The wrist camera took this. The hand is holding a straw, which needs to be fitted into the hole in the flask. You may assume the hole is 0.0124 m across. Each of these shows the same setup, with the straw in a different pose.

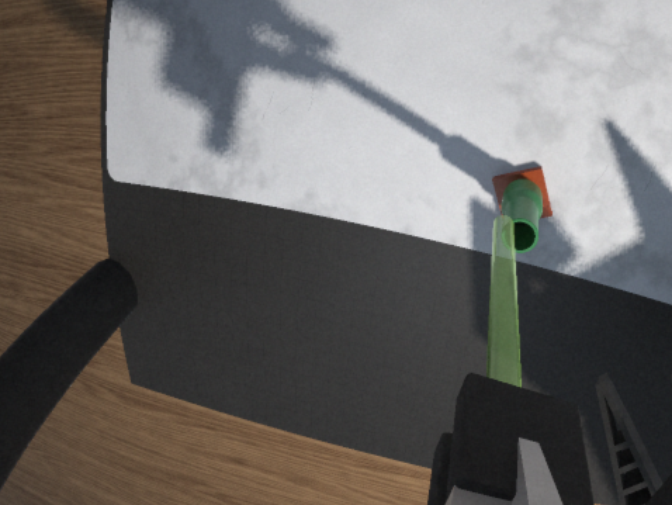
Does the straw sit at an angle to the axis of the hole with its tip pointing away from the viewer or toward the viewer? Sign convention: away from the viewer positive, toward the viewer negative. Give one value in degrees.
-0.8
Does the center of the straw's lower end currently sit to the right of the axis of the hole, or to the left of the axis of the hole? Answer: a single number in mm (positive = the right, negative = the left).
-7.0
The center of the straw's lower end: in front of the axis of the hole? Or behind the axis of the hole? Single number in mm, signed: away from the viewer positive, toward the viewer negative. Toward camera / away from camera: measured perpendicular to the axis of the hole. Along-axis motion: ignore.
-4.7

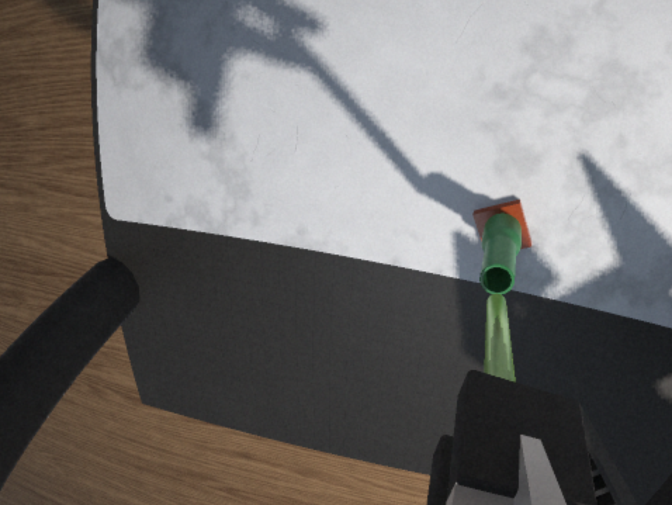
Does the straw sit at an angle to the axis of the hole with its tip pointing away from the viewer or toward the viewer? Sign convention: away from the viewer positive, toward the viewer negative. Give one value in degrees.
17.6
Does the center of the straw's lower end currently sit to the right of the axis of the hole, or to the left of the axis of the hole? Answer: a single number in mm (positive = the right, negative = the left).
0.8
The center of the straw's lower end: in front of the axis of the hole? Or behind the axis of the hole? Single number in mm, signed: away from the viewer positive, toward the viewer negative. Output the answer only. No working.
5.5

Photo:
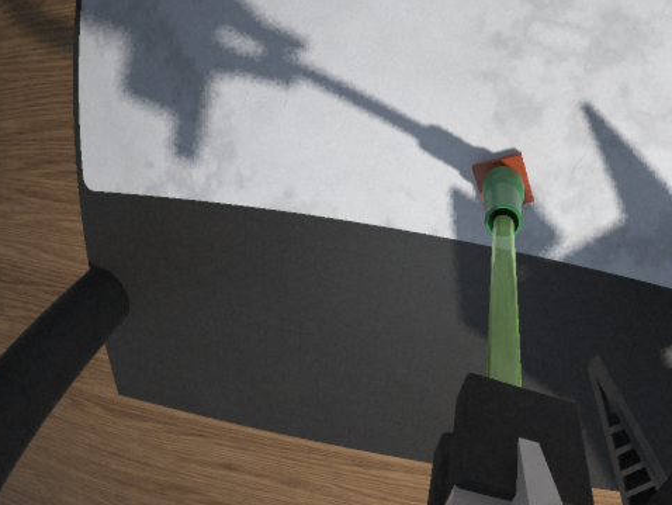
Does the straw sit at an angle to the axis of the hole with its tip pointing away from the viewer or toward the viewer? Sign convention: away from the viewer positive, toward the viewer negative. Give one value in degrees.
0.0
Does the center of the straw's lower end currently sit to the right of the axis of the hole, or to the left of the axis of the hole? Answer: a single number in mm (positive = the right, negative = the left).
0.0
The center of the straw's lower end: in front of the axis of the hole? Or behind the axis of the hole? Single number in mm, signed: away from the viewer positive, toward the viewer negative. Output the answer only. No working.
0.0

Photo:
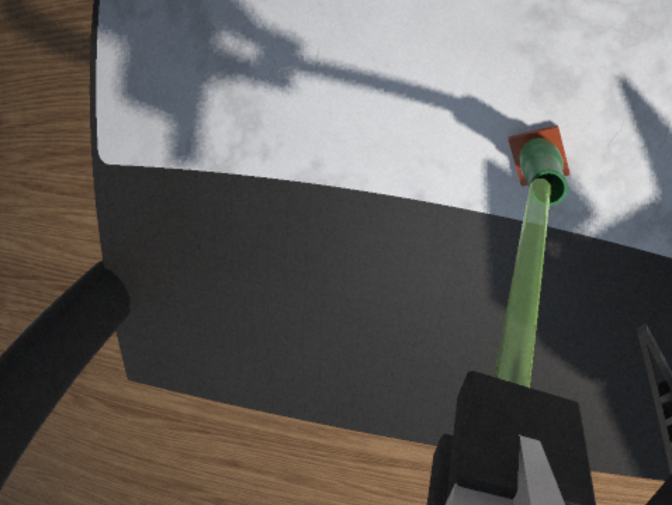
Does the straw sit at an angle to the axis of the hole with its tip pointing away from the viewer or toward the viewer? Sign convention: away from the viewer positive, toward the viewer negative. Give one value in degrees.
-5.5
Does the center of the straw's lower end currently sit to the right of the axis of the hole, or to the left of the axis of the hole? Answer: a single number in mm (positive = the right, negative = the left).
-3.1
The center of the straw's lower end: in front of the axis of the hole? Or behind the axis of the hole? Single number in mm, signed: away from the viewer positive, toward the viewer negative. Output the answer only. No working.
-2.5

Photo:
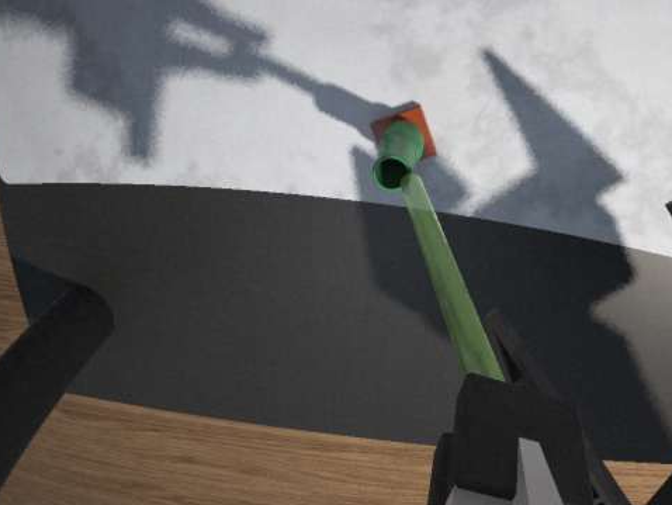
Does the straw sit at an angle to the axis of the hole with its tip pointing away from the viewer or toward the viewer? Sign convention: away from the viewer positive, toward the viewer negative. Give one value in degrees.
-2.7
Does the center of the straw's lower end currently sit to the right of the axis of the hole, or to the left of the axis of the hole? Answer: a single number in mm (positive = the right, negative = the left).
7.9
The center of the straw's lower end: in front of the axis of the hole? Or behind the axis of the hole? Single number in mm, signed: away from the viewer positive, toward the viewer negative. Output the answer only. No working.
0.6

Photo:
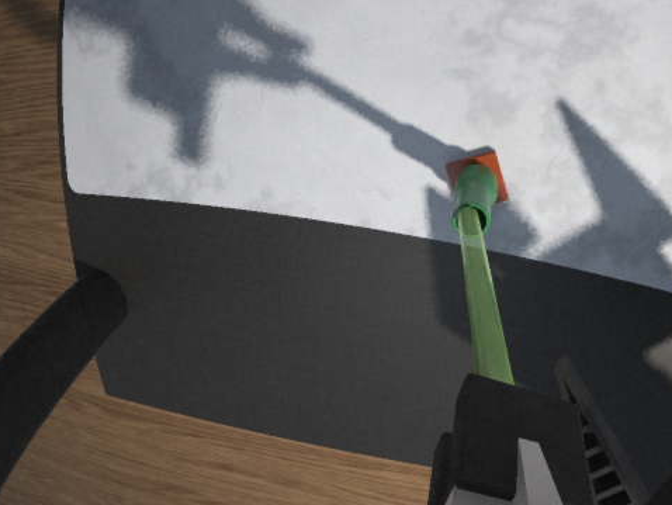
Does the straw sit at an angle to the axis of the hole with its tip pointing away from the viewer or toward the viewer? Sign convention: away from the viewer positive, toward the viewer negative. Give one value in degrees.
-0.6
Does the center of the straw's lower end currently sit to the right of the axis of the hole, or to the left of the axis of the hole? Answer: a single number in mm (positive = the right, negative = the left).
-1.5
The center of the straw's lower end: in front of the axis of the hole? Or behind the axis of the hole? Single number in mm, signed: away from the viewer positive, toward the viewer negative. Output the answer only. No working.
-2.1

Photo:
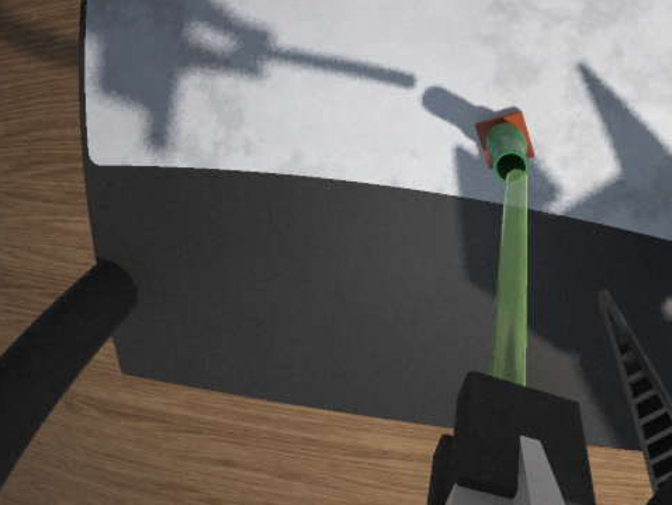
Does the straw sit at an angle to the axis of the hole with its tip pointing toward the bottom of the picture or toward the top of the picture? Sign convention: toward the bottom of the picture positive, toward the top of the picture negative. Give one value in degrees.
-8.4
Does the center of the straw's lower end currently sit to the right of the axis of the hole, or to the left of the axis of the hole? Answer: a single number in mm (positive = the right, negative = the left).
1.0
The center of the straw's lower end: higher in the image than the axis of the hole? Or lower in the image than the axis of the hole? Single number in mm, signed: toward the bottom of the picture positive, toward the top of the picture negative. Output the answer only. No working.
-1.8

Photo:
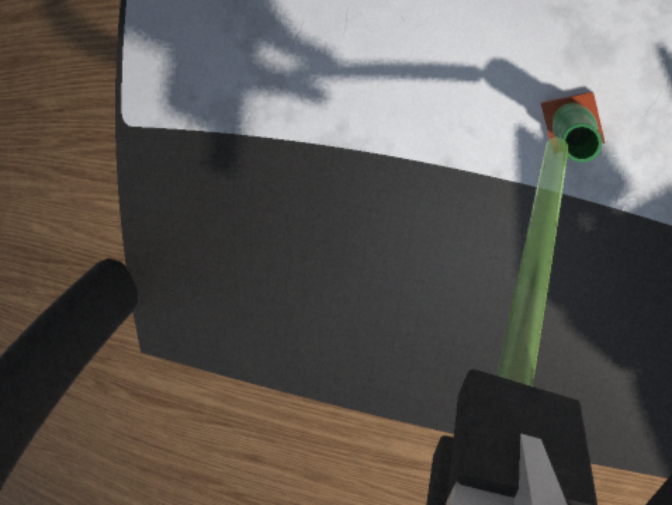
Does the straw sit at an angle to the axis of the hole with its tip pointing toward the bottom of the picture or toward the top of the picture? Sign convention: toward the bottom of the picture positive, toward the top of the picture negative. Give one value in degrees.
-17.1
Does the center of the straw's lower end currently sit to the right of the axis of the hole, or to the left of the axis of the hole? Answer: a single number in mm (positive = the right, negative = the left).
-9.1
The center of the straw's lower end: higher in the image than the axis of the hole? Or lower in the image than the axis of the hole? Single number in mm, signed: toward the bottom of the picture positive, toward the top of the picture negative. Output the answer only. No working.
1.4
